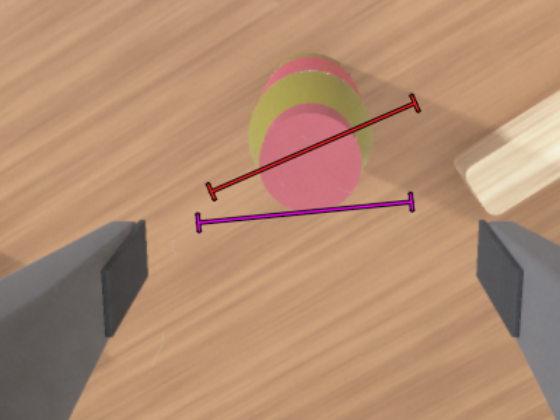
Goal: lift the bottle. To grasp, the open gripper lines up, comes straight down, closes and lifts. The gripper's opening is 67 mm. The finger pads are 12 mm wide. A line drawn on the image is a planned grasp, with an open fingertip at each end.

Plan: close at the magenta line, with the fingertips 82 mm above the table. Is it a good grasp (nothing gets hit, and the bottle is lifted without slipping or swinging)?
No.
